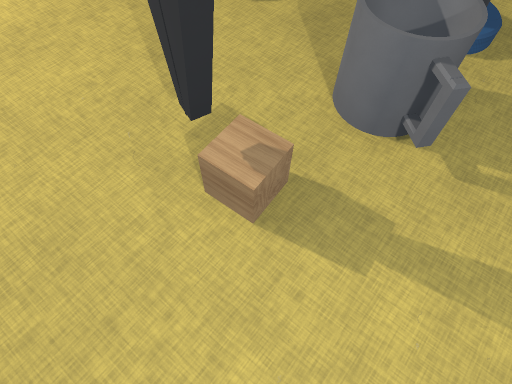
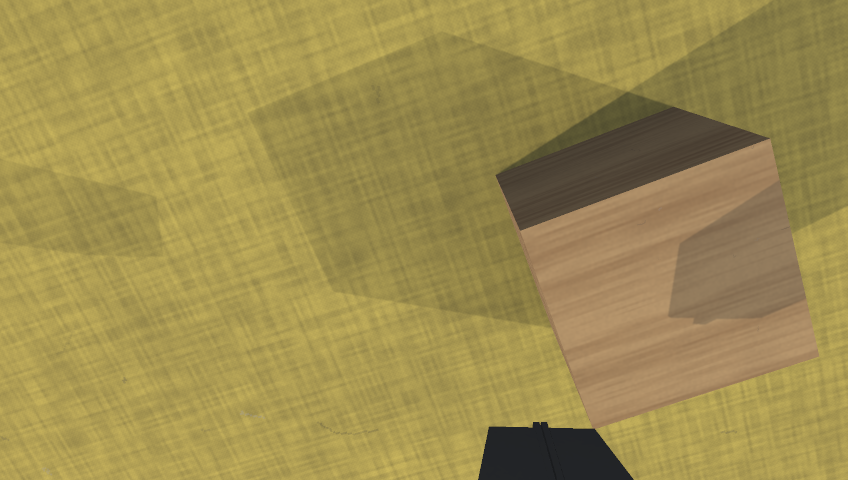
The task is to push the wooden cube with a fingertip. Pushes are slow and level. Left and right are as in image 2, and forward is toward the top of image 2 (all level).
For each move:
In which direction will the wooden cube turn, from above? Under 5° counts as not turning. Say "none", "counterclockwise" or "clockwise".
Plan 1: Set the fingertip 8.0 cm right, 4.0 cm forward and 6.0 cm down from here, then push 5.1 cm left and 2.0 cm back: none
